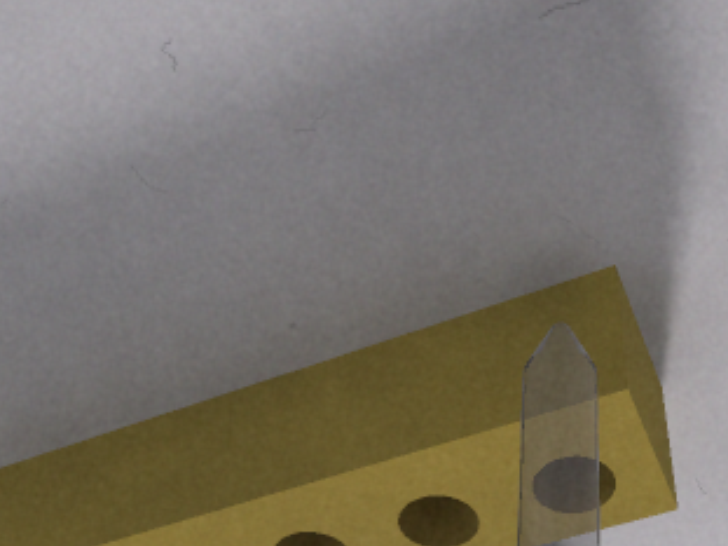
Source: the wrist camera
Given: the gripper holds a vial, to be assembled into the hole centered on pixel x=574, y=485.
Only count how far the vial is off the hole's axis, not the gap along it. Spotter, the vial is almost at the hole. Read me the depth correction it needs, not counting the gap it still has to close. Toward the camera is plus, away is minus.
-33.7 mm
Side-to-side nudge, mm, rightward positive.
0.8 mm
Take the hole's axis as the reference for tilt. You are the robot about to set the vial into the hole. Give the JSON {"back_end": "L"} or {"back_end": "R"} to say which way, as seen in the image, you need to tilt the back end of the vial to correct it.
{"back_end": "R"}
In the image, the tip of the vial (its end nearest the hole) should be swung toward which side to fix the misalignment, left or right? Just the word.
left
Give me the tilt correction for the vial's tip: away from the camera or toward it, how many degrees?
Away from the camera, 2.9°
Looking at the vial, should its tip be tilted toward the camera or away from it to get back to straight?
away
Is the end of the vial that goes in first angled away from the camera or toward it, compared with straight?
toward
